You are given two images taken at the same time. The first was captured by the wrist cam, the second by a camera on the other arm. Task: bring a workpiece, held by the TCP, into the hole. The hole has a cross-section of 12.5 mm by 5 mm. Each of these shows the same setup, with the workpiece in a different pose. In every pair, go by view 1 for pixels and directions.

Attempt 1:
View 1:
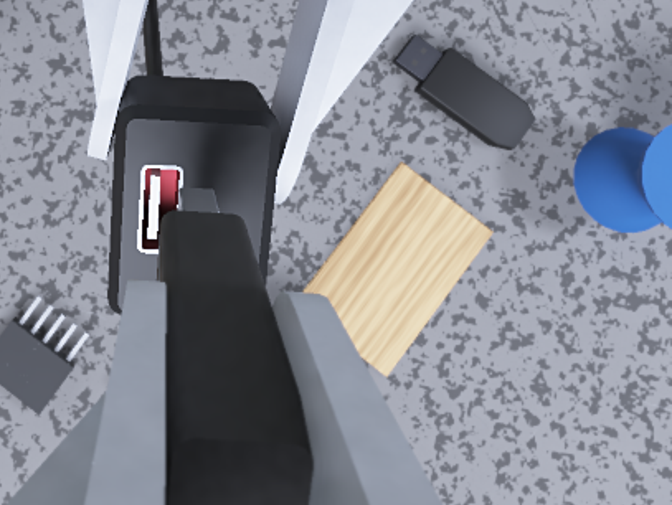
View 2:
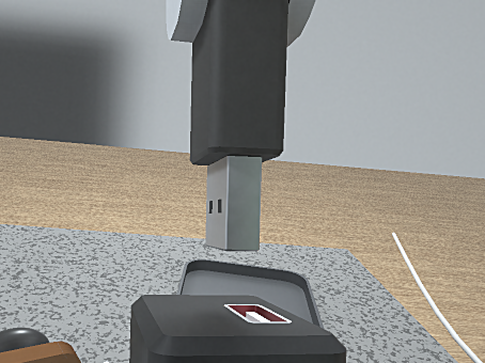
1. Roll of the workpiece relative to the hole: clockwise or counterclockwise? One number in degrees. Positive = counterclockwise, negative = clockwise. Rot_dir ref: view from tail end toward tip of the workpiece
-1

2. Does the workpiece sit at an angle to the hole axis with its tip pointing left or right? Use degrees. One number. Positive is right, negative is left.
-1

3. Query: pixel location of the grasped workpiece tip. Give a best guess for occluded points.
[193, 230]

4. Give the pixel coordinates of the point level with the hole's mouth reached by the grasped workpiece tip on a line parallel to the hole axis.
[190, 205]

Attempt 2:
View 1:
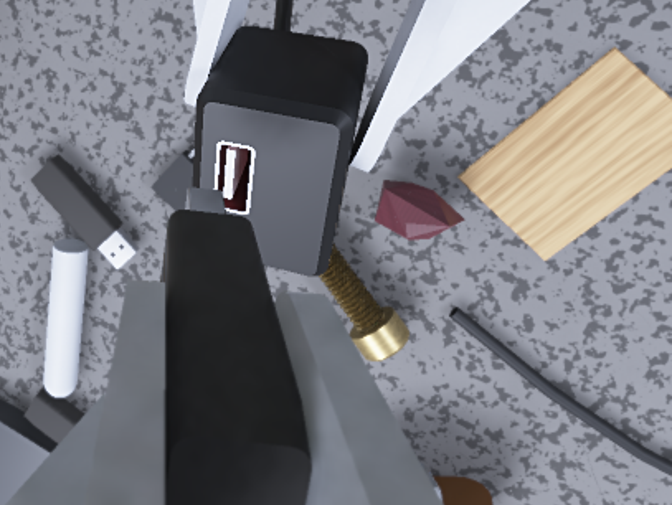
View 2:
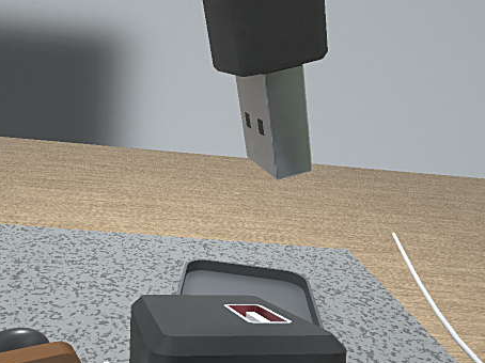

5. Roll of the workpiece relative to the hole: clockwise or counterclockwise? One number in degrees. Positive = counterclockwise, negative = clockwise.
-3

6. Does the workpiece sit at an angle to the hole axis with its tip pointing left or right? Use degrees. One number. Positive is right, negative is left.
-11

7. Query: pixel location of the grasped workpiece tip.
[199, 231]

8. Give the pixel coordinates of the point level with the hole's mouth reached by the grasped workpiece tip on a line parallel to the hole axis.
[236, 147]
